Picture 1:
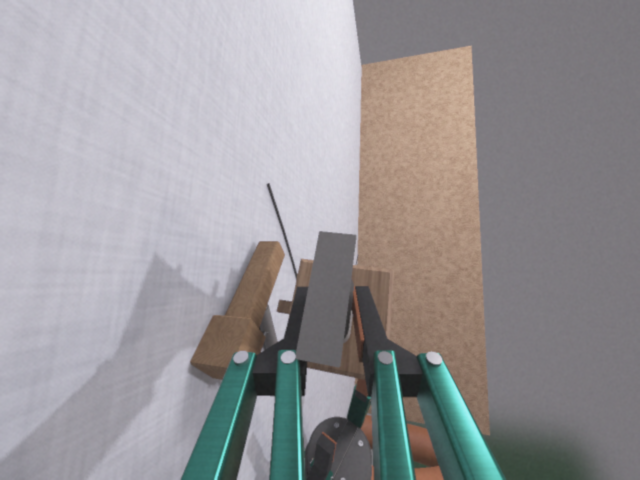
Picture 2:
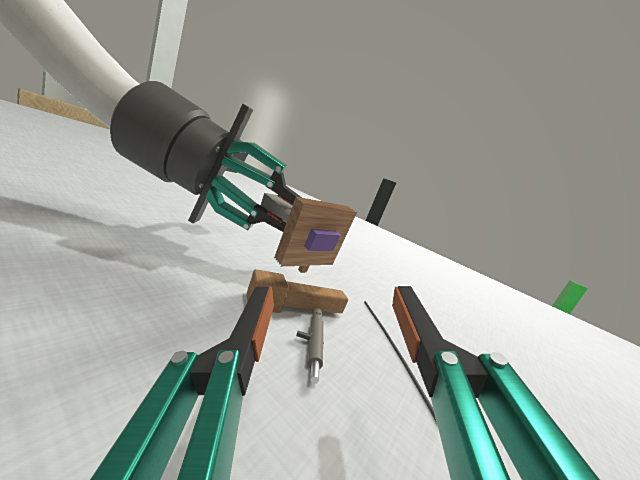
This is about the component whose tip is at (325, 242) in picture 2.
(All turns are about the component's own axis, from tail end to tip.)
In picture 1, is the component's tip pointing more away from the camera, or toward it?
Away

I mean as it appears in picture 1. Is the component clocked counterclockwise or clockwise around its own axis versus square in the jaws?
Clockwise

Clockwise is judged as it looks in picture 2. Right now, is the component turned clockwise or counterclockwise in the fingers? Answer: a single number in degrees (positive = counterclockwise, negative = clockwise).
10

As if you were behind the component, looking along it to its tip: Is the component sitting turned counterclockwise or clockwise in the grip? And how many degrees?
10 degrees clockwise
